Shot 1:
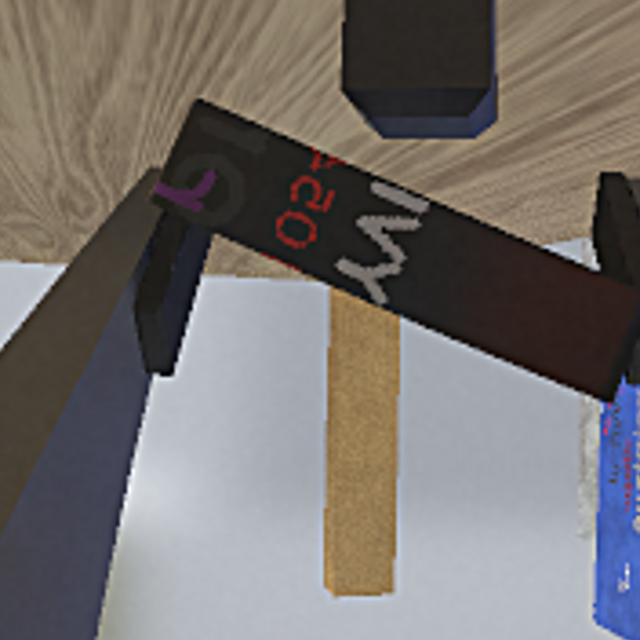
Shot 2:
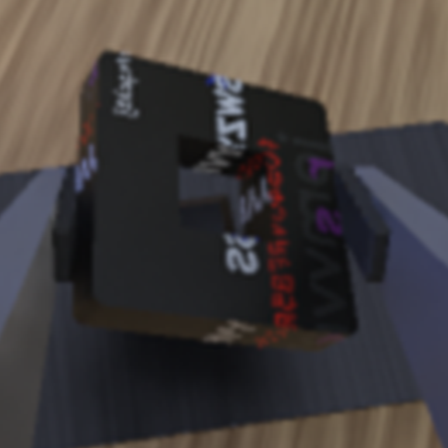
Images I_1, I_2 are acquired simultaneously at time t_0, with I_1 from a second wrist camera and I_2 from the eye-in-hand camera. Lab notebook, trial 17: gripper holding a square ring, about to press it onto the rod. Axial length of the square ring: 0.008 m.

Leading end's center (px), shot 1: [421, 215]
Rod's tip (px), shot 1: [423, 128]
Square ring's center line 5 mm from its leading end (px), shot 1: [398, 267]
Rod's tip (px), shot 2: [195, 232]
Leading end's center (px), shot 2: [198, 213]
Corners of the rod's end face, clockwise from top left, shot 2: [162, 209], [219, 202], [229, 255], [171, 263]
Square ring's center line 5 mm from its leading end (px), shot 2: [214, 198]
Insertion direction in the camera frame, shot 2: [0.00, 0.45, 0.89]
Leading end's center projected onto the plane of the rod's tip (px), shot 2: [195, 233]
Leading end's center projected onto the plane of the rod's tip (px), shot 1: [423, 128]

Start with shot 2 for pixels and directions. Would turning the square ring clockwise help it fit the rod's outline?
No.

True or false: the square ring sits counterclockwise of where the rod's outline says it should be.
False.

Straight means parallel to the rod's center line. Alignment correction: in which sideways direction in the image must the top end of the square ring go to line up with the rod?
Left

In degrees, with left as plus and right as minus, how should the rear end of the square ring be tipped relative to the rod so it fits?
+21.4°

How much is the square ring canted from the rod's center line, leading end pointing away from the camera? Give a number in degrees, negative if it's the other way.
-7.1

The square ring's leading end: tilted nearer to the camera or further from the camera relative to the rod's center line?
Nearer

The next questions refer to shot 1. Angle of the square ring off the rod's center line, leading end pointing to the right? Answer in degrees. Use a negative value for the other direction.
22.3
